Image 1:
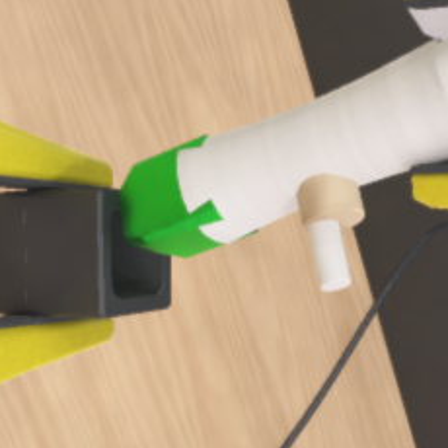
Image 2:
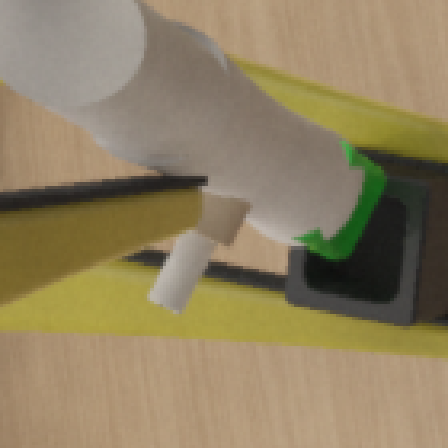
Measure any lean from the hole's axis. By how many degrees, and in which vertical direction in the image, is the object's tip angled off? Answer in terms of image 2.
16° down

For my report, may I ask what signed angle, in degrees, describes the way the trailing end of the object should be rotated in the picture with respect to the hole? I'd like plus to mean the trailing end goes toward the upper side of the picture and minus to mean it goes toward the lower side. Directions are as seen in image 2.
-16°

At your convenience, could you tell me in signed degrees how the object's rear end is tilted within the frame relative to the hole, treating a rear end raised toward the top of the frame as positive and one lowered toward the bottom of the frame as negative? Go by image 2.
+16°

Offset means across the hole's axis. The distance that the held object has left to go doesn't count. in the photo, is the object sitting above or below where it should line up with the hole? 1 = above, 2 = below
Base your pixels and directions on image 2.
1

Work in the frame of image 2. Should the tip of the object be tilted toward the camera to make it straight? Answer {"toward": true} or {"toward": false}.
{"toward": true}

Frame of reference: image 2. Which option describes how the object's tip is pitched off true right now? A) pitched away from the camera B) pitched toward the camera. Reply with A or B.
A

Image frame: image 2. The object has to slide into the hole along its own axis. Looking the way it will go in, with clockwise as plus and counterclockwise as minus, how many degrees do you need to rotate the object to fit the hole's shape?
-14°

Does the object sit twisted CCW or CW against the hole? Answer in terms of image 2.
It sits twisted 14° CW.

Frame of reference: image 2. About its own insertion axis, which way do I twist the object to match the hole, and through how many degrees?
Counterclockwise, through 14 degrees.

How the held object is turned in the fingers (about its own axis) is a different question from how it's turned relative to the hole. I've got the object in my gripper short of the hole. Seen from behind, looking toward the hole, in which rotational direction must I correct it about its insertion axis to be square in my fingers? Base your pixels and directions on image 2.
Counter-clockwise
